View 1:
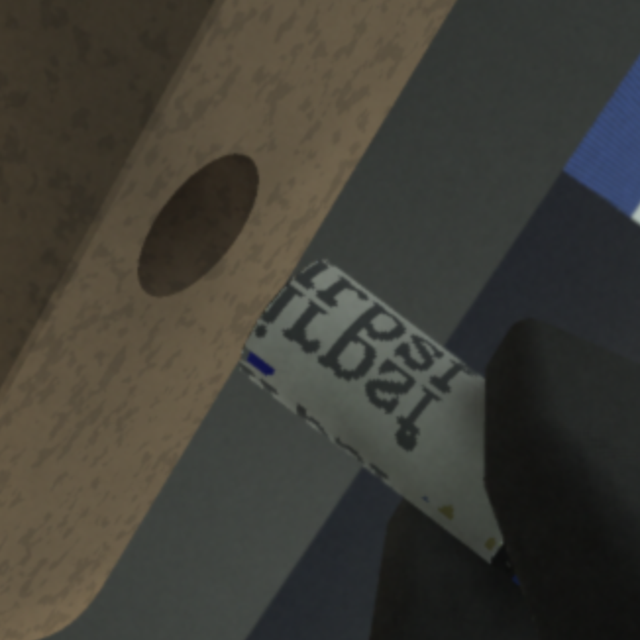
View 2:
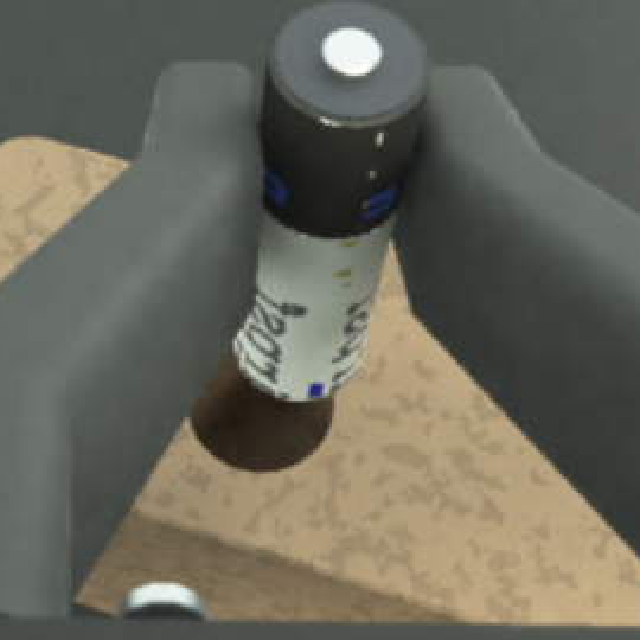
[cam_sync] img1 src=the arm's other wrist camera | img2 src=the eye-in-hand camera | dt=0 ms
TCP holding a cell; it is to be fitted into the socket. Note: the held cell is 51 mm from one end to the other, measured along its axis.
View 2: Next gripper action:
Tilt the cell's back end 3 degrees left and 5 degrees to the near side, pivoting on its tip. Shift the cell 4 mm left and 3 mm to the near side. Then push it straight in.
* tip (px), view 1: (282, 314)
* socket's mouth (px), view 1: (200, 226)
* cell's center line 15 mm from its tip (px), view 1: (398, 403)
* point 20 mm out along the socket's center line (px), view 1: (351, 342)
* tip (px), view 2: (297, 345)
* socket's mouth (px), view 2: (260, 402)
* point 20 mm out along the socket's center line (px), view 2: (262, 328)
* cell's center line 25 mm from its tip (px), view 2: (320, 219)
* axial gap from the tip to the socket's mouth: 11 mm
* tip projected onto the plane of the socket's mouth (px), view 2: (293, 384)
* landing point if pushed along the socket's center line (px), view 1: (202, 253)

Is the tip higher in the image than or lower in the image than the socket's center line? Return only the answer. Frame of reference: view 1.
lower

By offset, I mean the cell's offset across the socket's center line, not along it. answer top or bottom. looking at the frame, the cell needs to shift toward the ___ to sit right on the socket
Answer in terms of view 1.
top

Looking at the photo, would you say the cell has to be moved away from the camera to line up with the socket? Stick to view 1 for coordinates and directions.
No

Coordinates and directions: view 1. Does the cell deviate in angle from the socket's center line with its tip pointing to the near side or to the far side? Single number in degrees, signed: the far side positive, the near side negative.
-6

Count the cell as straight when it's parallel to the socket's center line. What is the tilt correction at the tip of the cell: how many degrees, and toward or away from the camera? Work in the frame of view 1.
6° away from the camera
